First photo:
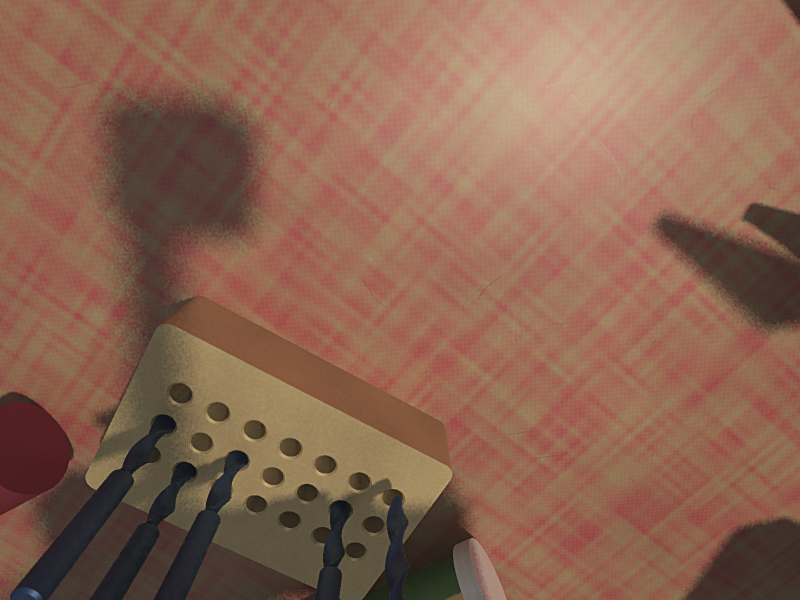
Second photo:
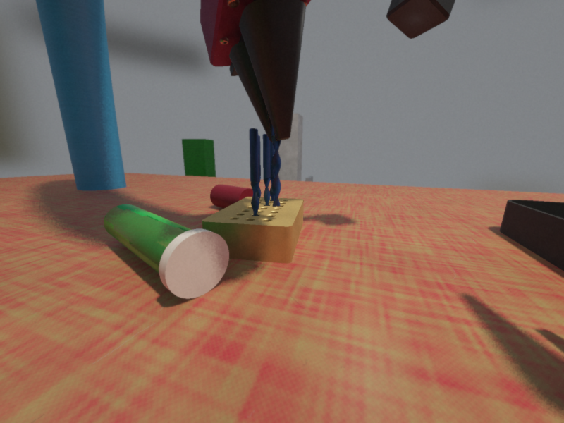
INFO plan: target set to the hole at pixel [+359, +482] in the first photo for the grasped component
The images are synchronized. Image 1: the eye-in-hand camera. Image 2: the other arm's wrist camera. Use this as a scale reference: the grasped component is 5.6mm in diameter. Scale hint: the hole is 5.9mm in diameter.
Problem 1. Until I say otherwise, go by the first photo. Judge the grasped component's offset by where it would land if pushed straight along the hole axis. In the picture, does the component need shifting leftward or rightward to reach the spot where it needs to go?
It needs shifting leftward.
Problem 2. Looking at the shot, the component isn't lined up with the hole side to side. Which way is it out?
Right
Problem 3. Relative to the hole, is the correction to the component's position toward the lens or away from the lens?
Away from the lens
